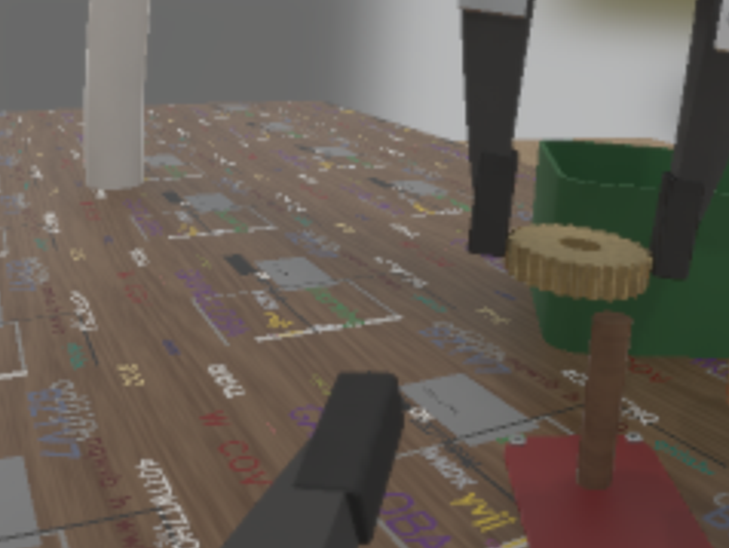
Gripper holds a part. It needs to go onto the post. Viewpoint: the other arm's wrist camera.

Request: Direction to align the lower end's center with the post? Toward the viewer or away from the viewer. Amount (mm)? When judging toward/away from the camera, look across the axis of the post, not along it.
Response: Can't tell exactly from this view: somewhere between 3 mm toward and 9 mm away. I'd look again from closer, or from another side.
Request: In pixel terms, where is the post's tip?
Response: [612, 318]
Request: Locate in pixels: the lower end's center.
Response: [575, 275]
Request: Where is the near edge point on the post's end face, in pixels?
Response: [612, 324]
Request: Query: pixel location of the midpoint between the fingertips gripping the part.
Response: [577, 261]
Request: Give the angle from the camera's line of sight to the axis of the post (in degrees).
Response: 70
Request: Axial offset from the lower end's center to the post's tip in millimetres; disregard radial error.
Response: 12 mm
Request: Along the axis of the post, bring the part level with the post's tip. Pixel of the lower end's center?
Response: [571, 317]
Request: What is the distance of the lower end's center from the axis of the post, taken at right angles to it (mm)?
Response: 12
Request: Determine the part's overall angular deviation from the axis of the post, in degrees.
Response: 3
